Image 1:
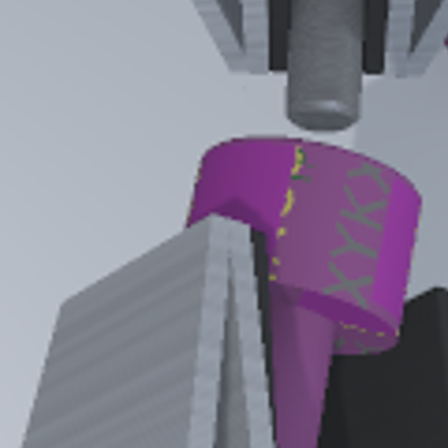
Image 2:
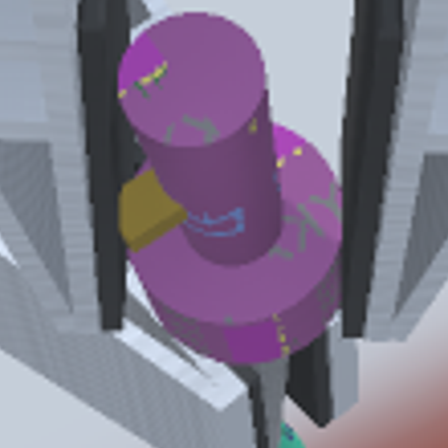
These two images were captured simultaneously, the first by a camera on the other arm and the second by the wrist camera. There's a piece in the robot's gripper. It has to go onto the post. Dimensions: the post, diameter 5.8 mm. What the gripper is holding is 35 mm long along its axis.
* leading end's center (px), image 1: (312, 180)
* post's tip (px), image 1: (322, 121)
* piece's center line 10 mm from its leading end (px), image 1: (284, 309)
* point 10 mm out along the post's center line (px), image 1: (316, 247)
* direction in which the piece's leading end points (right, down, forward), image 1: [0.18, -0.88, 0.44]
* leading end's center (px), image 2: (247, 266)
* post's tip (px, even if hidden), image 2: (259, 298)
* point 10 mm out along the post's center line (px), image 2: (262, 245)
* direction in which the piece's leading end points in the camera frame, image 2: [0.08, 0.33, 0.94]
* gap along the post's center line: 5.2 mm
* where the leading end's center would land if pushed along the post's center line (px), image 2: (246, 293)
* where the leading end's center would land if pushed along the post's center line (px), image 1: (315, 115)

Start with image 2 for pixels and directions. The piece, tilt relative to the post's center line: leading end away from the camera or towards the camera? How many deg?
away, 5.7°

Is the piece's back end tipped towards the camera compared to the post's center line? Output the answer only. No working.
yes

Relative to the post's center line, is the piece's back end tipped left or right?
left

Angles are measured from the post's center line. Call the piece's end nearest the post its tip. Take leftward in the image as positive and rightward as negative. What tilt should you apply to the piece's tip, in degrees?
6.6°

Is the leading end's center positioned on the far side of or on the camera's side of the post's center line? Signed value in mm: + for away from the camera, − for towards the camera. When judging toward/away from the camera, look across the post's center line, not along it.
0.4

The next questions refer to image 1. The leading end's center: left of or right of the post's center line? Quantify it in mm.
left, 0.6 mm

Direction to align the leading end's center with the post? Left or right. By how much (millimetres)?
right, 0.6 mm

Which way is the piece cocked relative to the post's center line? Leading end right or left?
right

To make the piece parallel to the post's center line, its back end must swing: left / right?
right
